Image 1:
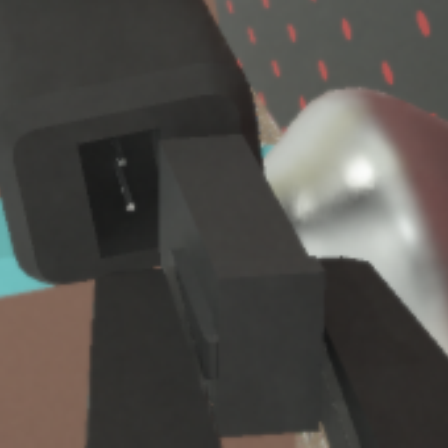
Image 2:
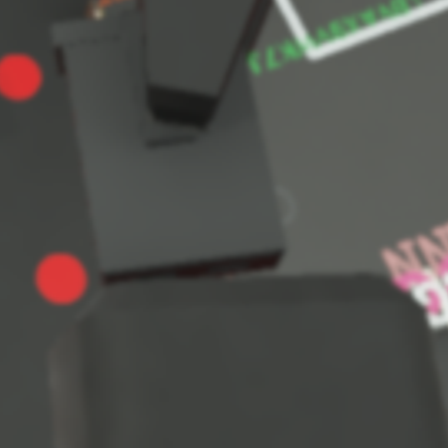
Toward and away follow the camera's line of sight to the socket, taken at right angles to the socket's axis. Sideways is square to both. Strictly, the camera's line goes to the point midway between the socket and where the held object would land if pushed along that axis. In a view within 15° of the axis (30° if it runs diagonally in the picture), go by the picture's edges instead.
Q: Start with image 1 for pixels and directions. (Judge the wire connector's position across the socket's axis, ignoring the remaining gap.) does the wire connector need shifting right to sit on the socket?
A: no
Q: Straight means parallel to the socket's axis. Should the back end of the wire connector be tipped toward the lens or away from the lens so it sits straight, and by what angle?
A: Away from the lens, 4°
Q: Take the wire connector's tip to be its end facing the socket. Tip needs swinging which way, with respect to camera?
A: Toward the camera.
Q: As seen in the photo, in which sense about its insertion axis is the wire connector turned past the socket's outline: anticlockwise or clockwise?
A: clockwise
